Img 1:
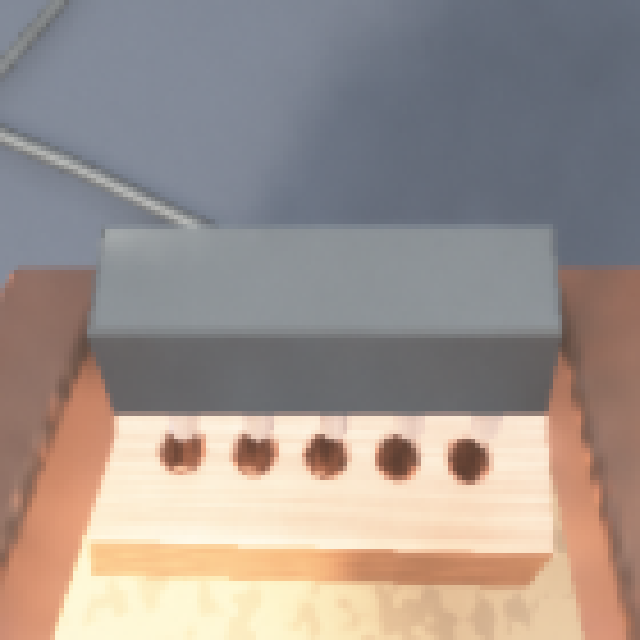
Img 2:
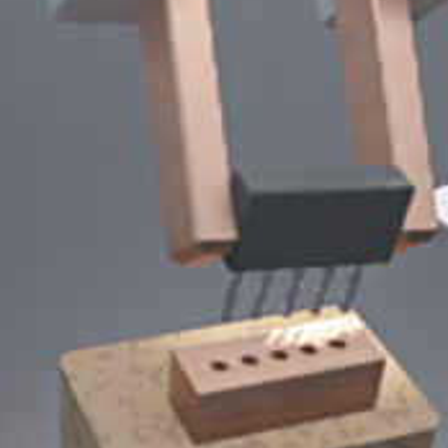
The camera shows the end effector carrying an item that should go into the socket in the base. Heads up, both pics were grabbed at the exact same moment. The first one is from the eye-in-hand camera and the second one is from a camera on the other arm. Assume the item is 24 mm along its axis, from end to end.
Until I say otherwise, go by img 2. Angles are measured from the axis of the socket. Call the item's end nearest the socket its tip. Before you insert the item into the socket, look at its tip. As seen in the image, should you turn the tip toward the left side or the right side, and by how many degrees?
The right side, 7.0 degrees
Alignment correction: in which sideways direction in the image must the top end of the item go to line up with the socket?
Left
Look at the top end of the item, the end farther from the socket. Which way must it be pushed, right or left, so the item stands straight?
Left
